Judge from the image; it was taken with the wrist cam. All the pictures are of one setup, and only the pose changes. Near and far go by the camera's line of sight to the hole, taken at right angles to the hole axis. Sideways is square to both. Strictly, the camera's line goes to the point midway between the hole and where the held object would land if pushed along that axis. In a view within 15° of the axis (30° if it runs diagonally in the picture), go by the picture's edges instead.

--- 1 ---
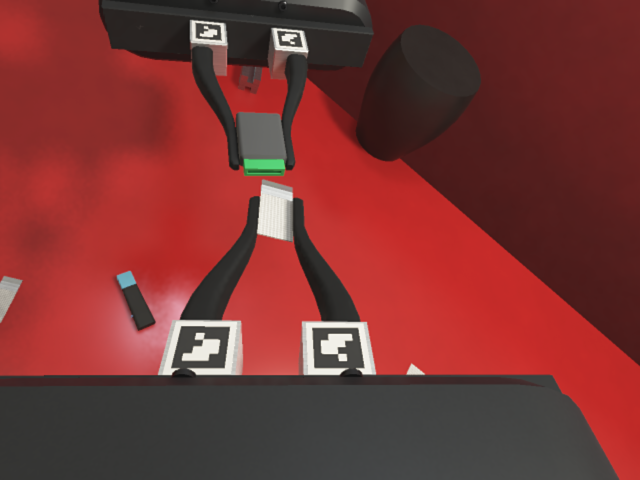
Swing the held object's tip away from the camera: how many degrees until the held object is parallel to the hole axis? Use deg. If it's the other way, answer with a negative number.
-21

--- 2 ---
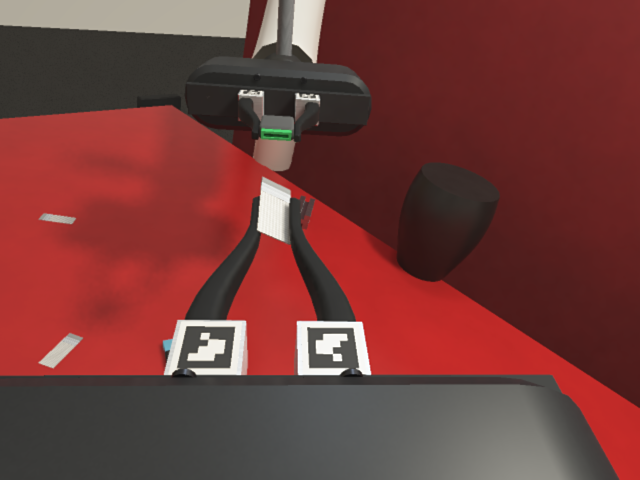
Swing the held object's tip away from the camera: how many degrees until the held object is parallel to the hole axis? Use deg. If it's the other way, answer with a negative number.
10

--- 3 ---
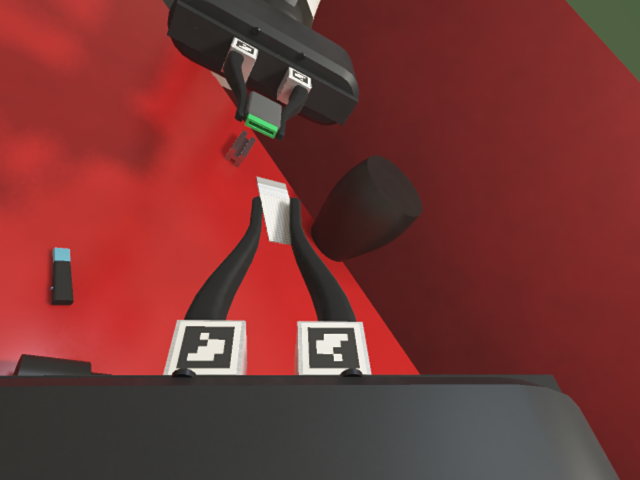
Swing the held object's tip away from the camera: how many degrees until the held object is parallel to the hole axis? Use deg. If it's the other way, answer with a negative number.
5

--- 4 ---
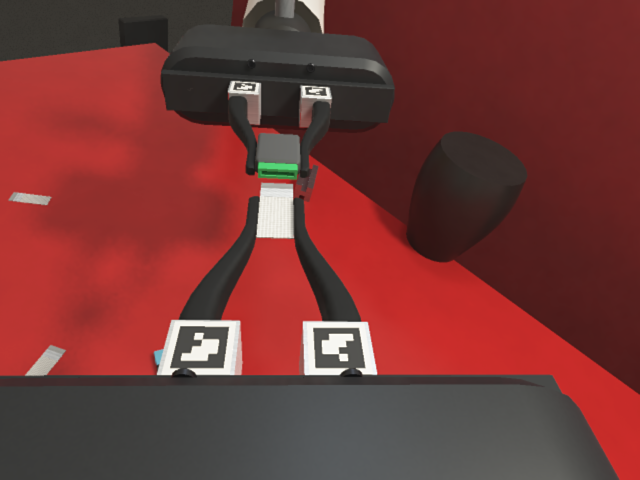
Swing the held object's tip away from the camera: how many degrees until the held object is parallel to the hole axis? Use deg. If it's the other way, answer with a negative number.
0

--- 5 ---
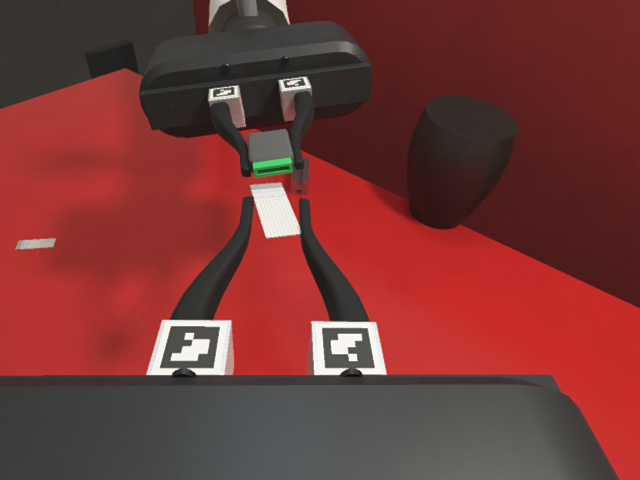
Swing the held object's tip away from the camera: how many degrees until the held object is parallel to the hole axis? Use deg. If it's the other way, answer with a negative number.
0

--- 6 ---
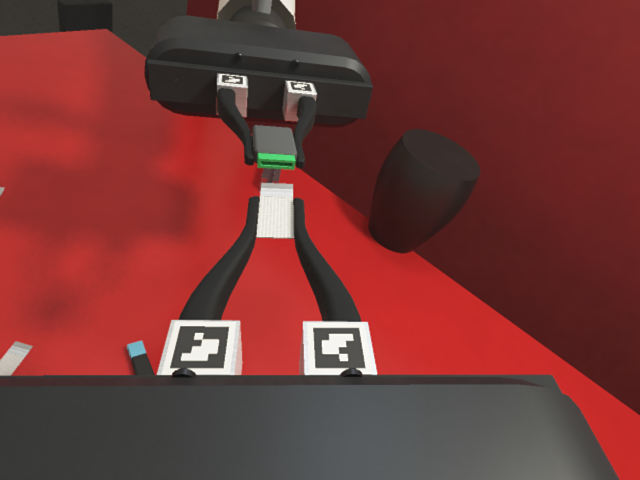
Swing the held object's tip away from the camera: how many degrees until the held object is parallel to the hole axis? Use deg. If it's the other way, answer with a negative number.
-1

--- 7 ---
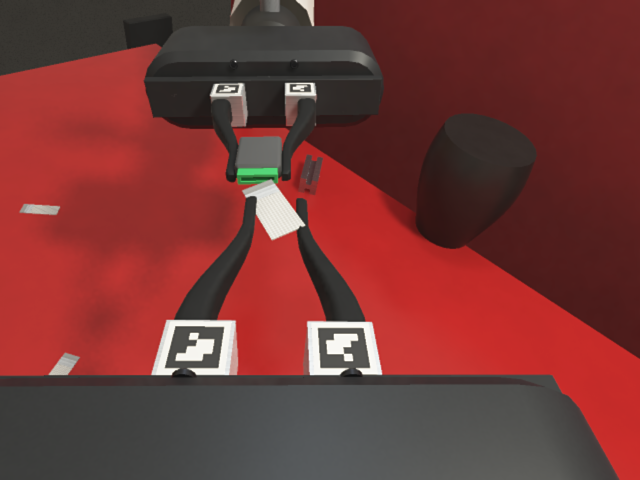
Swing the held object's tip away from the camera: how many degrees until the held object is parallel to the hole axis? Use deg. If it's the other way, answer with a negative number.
-6

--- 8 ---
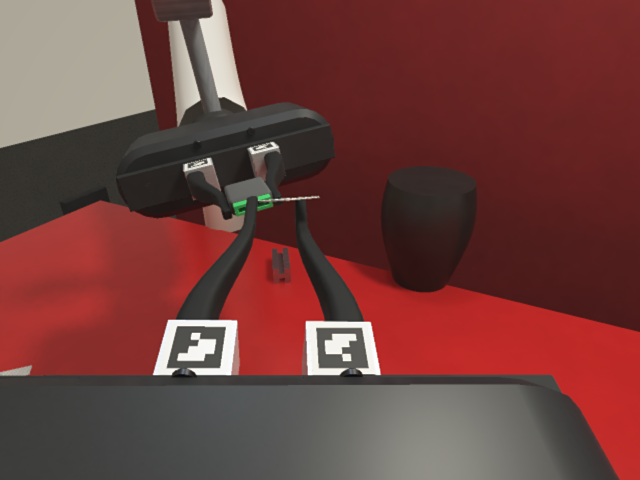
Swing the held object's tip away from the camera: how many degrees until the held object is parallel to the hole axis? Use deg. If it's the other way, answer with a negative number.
-11
